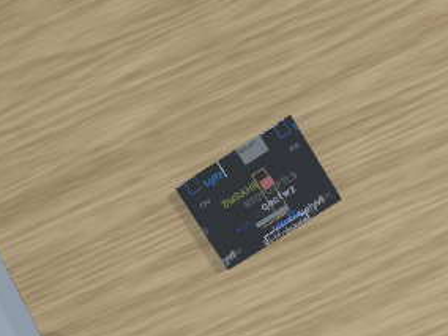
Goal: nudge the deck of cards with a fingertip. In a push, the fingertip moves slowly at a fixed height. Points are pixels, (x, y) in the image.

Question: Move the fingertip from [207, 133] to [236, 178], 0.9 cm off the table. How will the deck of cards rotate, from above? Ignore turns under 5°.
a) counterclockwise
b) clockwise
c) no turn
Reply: a

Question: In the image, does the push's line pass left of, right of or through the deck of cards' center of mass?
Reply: Left of it

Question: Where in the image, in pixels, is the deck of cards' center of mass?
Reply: [260, 194]

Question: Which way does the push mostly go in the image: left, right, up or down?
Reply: down
